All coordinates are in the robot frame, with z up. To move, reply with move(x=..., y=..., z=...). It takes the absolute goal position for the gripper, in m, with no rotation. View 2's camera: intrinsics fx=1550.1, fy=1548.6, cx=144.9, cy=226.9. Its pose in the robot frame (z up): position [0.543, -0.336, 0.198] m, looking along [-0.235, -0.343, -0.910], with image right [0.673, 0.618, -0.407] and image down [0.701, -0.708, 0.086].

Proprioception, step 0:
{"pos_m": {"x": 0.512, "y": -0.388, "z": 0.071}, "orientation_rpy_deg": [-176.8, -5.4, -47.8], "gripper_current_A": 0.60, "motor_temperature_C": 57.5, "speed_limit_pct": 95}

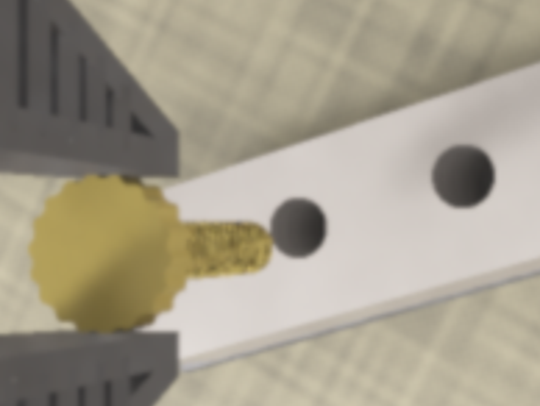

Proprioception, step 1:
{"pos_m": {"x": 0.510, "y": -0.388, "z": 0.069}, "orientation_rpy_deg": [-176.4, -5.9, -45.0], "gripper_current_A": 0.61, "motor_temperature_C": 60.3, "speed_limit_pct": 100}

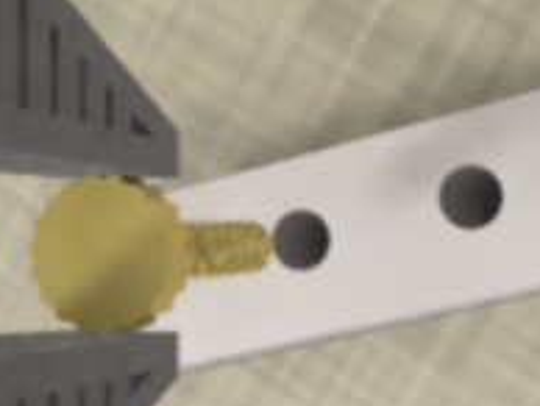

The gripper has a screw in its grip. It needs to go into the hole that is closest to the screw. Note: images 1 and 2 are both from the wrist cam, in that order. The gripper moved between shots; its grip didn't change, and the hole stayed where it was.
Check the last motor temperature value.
60.3 C
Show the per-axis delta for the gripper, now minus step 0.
{"x": -0.002, "y": 0.000, "z": -0.002}
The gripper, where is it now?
{"x": 0.510, "y": -0.388, "z": 0.069}
